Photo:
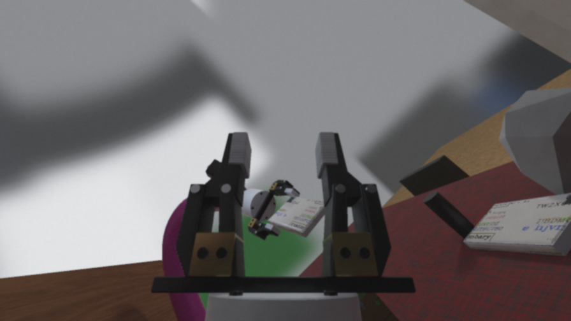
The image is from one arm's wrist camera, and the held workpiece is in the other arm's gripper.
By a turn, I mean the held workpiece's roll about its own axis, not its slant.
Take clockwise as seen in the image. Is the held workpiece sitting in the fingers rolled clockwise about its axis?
Yes
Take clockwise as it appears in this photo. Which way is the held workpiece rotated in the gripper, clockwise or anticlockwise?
Clockwise
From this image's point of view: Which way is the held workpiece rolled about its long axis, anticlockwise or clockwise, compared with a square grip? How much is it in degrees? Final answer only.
19 degrees clockwise
